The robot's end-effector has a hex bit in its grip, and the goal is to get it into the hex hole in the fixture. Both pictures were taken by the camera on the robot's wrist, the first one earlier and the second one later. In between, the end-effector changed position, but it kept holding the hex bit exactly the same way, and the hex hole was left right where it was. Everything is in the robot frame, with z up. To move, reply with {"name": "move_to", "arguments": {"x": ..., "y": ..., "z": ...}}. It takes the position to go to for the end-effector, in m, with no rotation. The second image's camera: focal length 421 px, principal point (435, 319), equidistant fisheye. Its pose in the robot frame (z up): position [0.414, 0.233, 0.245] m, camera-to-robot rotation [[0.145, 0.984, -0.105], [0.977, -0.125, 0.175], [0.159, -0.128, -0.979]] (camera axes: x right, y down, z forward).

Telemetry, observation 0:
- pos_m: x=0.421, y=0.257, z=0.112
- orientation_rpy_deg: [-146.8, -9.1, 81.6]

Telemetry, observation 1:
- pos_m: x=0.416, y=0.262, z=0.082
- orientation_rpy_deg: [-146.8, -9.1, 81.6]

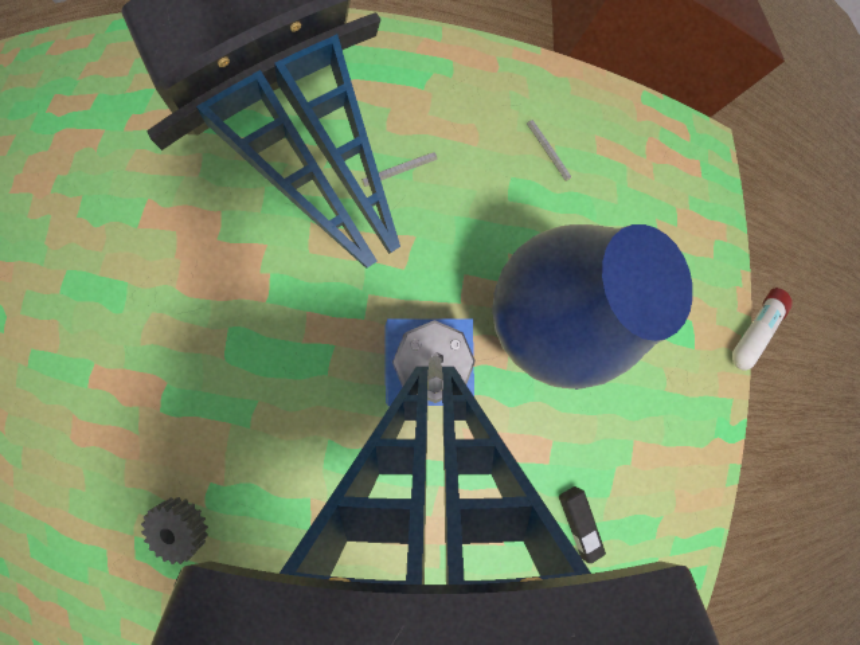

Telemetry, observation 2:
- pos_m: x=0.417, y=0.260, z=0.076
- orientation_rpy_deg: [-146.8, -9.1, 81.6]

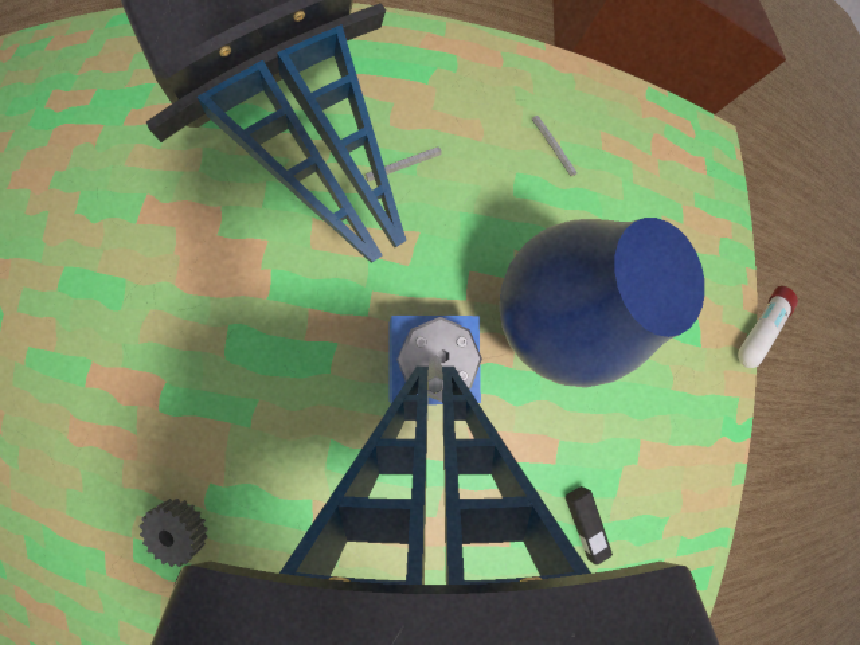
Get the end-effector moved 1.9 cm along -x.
{"name": "move_to", "arguments": {"x": 0.398, "y": 0.260, "z": 0.076}}
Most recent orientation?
[-146.8, -9.1, 81.6]
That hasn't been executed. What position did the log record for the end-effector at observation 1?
x=0.416, y=0.262, z=0.082
